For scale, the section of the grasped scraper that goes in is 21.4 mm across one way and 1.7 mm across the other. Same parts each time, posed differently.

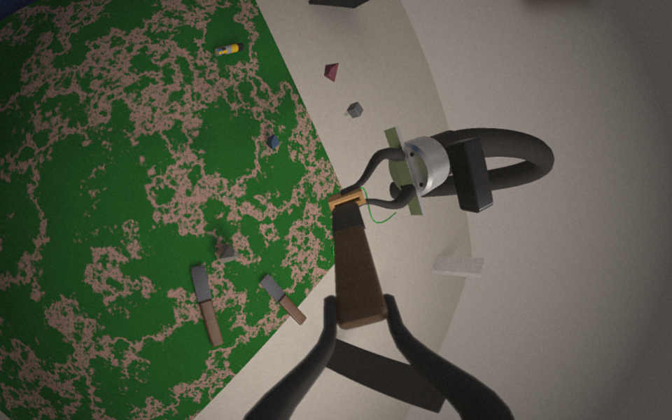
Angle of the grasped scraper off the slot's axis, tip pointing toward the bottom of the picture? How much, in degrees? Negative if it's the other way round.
-9
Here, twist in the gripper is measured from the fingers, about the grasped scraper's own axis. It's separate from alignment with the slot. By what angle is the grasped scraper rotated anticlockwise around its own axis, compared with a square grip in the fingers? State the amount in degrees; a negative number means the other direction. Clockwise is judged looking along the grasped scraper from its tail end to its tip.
19
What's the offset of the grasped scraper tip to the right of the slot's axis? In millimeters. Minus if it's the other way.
-2
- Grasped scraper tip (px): (344, 205)

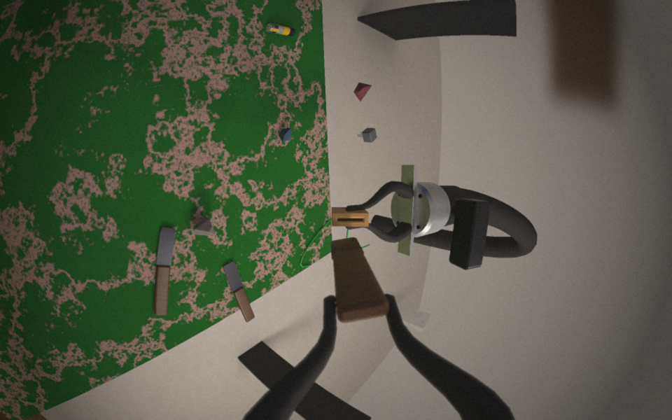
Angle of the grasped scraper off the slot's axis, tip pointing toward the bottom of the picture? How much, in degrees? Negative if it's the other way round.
2
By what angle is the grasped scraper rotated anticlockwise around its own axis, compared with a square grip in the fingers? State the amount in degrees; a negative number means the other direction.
10
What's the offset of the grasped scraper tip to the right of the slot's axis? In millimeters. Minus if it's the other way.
-6
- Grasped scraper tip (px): (343, 239)

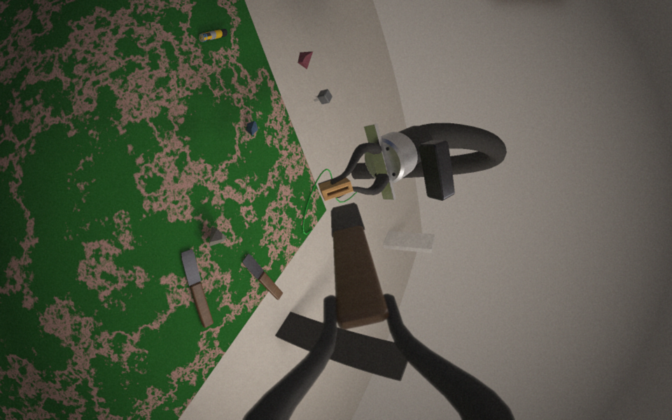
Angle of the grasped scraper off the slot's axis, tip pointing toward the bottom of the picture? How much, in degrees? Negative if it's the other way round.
-3
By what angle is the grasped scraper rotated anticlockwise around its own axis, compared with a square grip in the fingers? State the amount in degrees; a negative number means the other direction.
15
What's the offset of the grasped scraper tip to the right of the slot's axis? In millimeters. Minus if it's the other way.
-5
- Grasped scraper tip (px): (343, 205)
